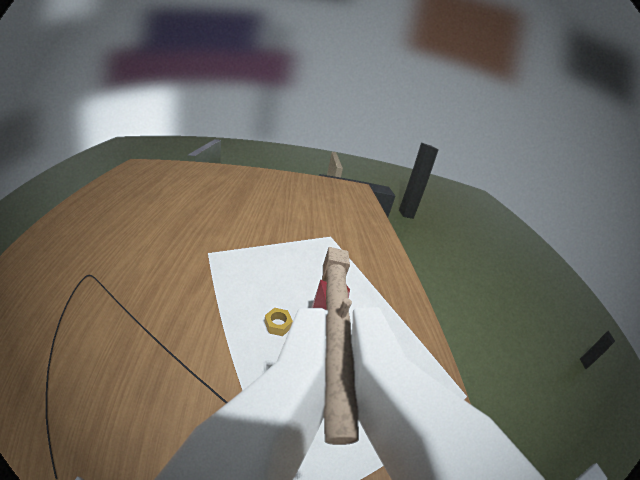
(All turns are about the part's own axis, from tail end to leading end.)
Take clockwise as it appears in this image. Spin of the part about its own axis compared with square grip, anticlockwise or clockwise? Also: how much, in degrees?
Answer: 16 degrees clockwise

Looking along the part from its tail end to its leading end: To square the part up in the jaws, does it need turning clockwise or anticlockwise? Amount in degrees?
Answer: 16 degrees anticlockwise
